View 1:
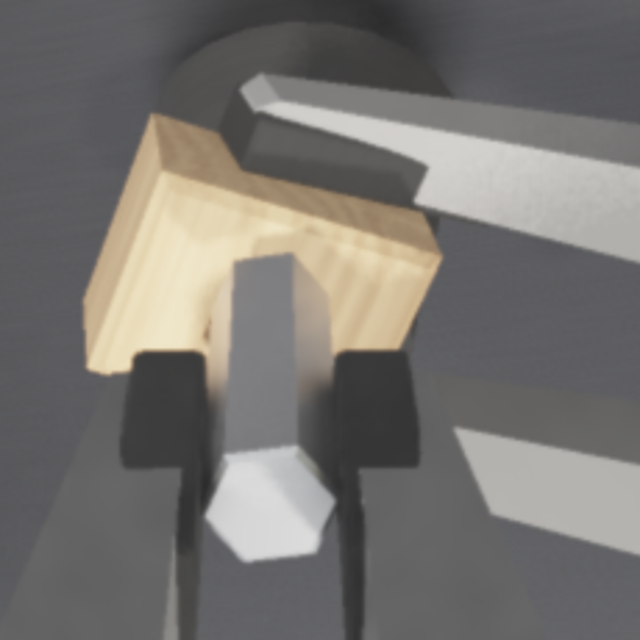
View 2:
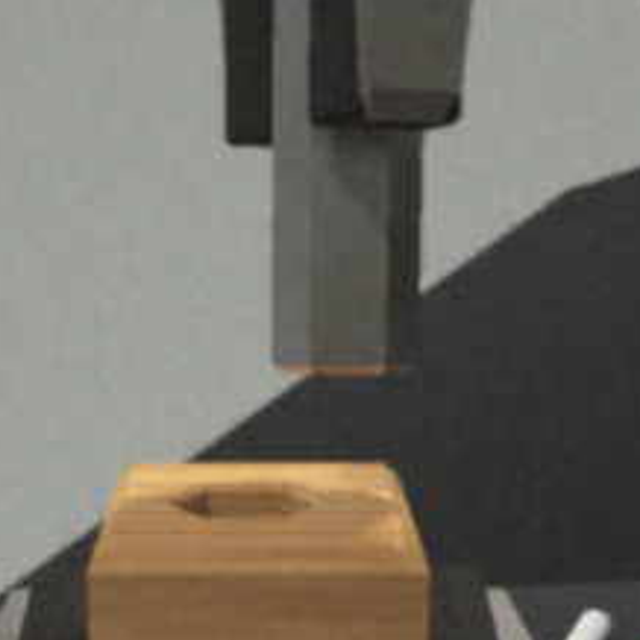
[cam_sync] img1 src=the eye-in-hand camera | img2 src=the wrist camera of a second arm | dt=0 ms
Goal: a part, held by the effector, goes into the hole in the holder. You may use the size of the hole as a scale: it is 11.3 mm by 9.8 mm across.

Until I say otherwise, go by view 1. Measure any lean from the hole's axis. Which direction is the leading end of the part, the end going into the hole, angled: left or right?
right
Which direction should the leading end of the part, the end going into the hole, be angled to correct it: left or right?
left
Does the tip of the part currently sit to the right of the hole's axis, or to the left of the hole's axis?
right
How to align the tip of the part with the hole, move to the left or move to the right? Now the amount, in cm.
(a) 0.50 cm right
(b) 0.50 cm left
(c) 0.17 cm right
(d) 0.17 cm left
d
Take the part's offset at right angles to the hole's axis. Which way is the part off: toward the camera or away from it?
Toward the camera, 7.9 mm.
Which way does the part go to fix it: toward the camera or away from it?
Away from the camera, 7.9 mm.
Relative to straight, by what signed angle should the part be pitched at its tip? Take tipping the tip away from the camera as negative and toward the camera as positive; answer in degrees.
+4°
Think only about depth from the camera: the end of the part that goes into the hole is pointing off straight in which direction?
Away from the camera
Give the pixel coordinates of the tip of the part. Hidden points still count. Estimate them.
(270,299)
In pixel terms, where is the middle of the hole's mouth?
(258,326)
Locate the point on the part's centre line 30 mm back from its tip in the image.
(270,462)
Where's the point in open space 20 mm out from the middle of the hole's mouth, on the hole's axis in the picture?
(283,432)
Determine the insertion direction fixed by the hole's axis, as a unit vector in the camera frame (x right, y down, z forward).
[-0.12, -0.54, 0.84]
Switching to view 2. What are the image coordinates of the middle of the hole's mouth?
(244,501)
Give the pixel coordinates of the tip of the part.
(344,371)
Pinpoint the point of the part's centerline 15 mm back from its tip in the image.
(347,165)
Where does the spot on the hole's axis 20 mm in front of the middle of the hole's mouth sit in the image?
(243,229)
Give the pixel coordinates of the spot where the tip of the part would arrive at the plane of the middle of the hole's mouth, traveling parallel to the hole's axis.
(342,492)
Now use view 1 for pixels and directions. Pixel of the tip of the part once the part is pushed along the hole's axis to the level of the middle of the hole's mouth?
(259,255)
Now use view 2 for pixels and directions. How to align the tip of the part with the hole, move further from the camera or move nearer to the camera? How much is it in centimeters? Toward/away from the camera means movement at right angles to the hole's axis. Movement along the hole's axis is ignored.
nearer, 0.30 cm
